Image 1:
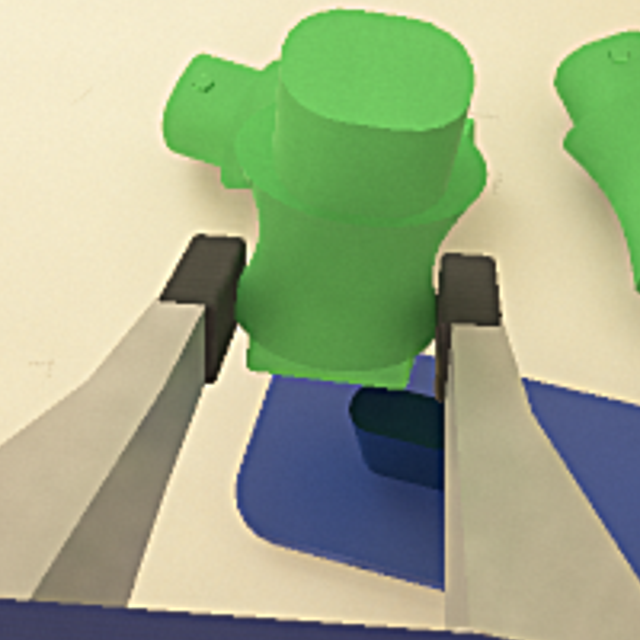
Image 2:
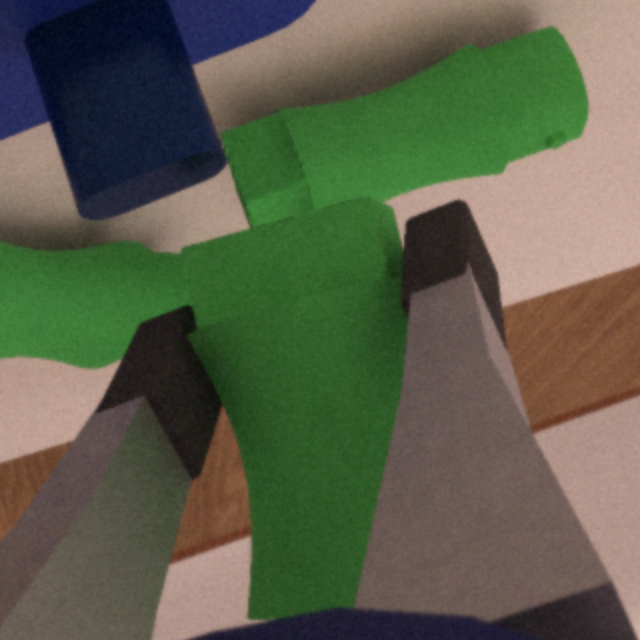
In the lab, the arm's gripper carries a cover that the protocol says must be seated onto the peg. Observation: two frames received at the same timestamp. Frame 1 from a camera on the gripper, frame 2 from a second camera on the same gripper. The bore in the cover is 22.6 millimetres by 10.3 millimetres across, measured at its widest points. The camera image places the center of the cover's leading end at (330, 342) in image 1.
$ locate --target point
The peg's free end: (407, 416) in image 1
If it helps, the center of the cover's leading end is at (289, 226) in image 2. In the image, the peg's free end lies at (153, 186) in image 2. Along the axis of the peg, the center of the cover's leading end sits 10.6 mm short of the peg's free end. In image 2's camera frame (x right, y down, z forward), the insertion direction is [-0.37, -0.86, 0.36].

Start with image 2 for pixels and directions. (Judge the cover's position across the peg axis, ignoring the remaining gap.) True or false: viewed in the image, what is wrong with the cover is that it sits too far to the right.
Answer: True

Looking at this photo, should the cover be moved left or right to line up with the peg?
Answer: It should be moved left.

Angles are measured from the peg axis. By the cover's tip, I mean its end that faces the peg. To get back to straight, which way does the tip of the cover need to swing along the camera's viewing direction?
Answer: Away from the camera

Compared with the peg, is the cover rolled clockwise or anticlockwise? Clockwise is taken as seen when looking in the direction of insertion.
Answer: Anticlockwise

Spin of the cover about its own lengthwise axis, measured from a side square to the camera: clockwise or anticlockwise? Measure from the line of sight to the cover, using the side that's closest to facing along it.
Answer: Anticlockwise

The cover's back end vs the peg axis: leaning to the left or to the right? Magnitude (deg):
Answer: Left, 7 degrees

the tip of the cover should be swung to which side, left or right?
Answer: left

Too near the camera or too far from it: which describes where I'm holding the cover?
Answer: Too far from it.

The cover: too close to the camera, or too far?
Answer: Too far
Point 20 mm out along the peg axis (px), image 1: (401, 376)
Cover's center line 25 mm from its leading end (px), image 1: (345, 260)
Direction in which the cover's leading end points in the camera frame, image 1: [-0.15, 0.63, 0.76]
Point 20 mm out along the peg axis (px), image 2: (198, 316)
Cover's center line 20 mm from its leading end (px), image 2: (321, 366)
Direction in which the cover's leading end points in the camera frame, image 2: [-0.24, -0.96, 0.17]
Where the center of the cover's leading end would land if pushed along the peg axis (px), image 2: (264, 162)
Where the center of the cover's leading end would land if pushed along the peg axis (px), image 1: (337, 364)

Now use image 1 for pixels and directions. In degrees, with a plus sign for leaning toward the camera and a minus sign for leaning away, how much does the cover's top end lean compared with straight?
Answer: -6°

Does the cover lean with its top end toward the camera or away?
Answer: away
